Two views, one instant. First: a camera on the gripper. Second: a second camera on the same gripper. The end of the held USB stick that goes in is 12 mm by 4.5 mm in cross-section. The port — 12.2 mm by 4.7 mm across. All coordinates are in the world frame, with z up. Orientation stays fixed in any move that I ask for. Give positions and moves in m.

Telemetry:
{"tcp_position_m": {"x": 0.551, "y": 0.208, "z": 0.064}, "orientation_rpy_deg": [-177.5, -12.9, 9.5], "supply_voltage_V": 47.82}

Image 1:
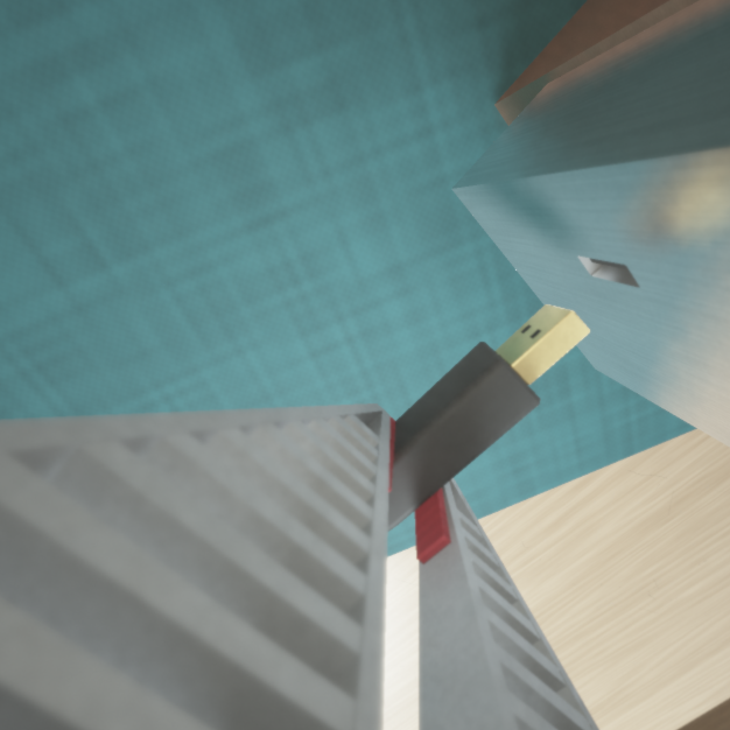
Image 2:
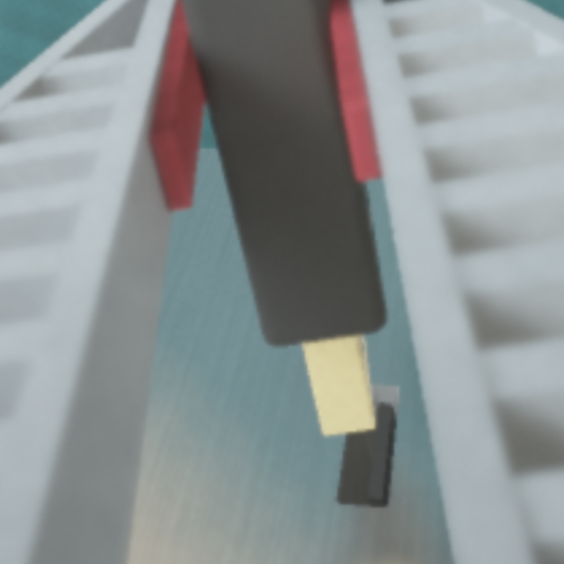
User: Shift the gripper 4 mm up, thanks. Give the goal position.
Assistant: {"x": 0.551, "y": 0.208, "z": 0.068}
